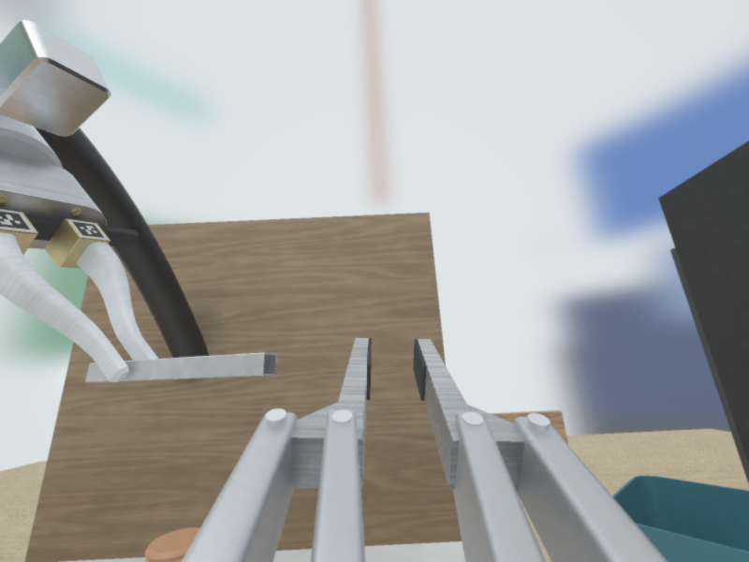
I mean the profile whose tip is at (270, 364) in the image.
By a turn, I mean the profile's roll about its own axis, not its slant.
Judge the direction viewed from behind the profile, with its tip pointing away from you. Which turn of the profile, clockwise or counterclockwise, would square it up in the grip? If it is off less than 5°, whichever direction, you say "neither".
Clockwise
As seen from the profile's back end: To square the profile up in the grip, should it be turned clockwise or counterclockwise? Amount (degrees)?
17° clockwise
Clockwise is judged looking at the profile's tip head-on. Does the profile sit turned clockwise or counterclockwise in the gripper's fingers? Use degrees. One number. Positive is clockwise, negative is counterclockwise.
17
